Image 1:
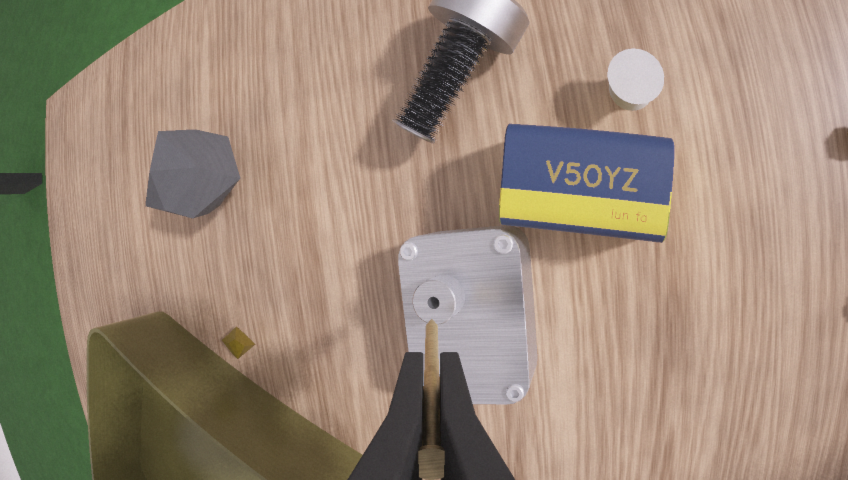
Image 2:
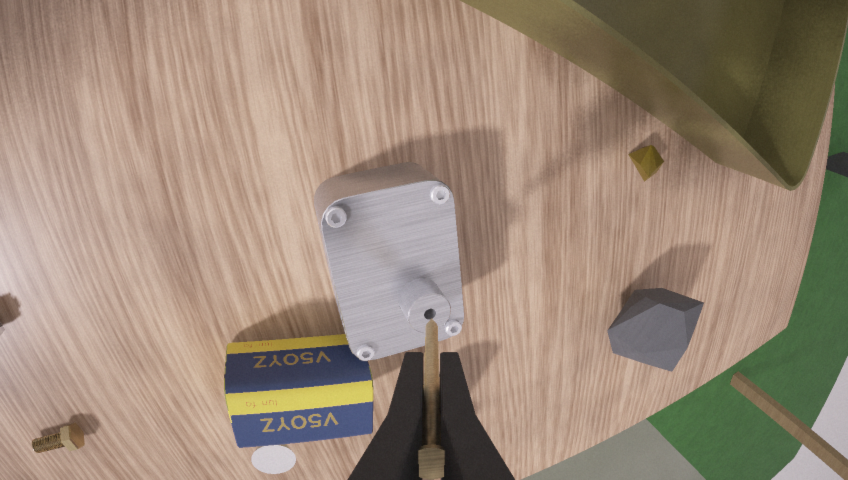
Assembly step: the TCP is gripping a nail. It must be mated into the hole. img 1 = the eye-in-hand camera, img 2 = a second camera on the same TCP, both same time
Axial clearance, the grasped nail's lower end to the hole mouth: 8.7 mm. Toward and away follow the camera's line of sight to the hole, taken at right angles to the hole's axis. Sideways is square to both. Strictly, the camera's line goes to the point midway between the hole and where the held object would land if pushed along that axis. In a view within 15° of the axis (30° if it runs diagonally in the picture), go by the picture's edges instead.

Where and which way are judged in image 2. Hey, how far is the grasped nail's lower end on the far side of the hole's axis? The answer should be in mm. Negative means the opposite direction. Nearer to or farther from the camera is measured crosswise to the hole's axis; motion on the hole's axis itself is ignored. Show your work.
Image 2: tip at (431,319), hole at (430,314)
Image 1: tip at (431,319), hole at (433,302)
Let g be the gap along the axis, d the offset away from image 2's camera, and s the offset to the right in image 2
s ≈ -0.5 mm
In image 2 it looks 1.8 mm out along the axis: 0.6 g + 0.8 d = 1.8
In image 1 it looks 4.3 mm across the axis (down is positive): -0.99 d - 0.15 s = 4.3
Solving: g = 8.7 mm, d = -4.3 mm
Answer: -4.3

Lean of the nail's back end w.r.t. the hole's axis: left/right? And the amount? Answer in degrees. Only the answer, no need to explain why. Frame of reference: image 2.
left, 12°

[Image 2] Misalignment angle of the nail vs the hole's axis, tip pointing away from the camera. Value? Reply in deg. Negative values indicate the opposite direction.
17

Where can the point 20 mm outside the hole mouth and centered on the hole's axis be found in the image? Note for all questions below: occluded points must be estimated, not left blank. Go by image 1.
(412,316)

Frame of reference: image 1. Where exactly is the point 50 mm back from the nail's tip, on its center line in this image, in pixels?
(431,406)

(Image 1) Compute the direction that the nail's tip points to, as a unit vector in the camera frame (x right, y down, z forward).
[0.00, -0.25, 0.97]

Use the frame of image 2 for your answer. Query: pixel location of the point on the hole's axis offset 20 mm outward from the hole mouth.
(450,346)

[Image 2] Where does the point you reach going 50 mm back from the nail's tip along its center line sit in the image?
(431,406)

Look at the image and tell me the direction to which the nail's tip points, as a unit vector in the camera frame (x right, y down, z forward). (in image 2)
[0.00, -0.25, 0.97]

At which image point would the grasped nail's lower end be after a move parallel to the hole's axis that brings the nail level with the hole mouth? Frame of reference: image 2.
(423,306)

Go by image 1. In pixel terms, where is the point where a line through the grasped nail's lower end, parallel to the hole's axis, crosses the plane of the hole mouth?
(439,313)

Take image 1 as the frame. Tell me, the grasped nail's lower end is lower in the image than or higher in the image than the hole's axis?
lower

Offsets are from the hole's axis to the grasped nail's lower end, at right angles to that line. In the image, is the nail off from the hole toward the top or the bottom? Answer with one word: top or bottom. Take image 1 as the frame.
bottom
